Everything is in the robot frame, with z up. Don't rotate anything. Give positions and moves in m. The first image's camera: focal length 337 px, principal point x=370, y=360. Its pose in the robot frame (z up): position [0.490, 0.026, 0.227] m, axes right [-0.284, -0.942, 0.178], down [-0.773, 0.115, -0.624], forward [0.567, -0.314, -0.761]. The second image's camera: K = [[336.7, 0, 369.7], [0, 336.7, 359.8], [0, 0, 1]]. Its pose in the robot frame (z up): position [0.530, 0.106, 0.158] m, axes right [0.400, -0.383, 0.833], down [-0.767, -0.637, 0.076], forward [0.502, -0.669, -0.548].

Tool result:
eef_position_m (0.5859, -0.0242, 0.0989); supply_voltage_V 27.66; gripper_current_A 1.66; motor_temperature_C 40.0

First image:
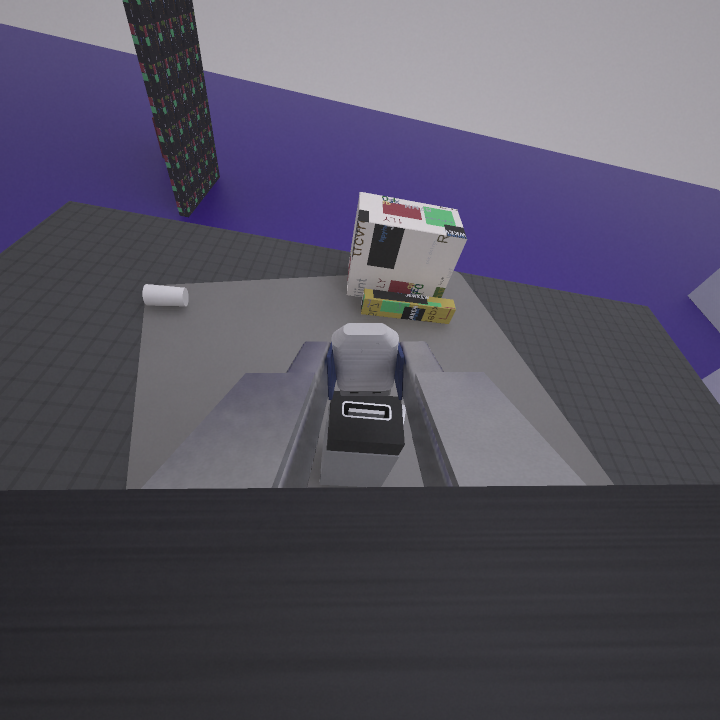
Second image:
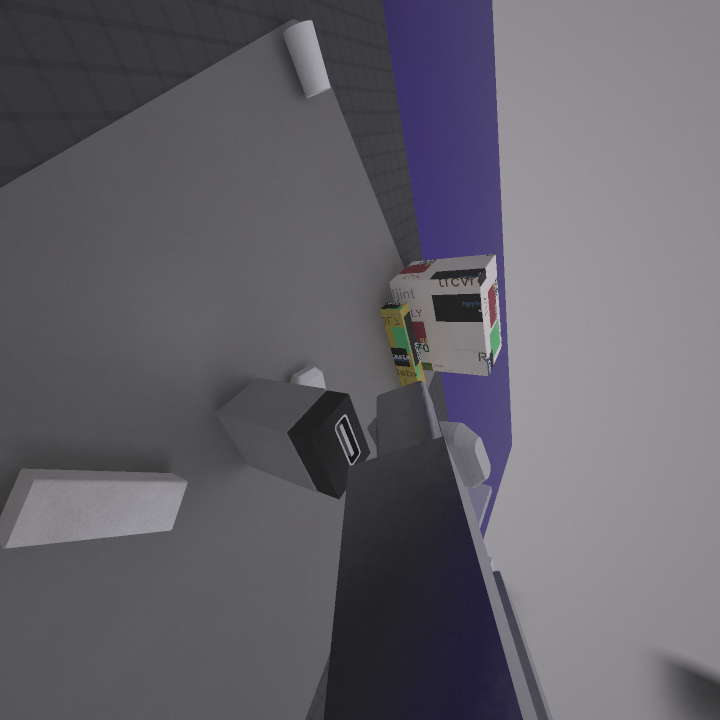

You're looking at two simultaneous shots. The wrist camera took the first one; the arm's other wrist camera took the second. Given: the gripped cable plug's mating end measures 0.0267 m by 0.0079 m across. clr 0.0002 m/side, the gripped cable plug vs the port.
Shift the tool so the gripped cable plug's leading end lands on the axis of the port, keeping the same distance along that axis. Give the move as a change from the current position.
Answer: (-0.0012, -0.0044, 0.0000)
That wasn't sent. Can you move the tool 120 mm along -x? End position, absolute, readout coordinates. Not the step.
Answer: (0.4659, -0.0242, 0.0989)
